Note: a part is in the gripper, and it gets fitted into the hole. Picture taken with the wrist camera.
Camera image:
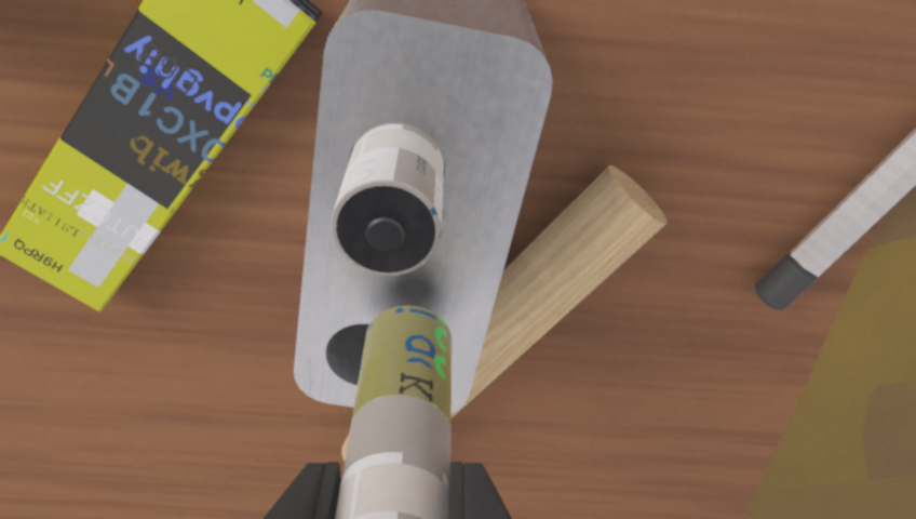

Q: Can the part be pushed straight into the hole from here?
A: No. Move the part 6.9 mm left and 10.0 mm away from the camera. Then guide it straight in.
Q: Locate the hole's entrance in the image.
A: [366, 356]
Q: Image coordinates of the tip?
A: [409, 338]
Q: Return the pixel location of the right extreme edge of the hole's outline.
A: [406, 361]
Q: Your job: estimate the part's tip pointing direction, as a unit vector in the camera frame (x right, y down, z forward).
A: [0.00, -0.55, 0.83]
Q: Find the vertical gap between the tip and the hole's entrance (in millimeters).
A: 5.9
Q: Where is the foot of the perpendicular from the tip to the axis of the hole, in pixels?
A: [362, 378]
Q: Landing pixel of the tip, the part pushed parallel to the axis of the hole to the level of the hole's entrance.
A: [411, 316]
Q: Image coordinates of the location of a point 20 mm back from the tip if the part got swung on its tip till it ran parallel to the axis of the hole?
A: [400, 425]
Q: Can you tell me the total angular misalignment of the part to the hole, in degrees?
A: 2
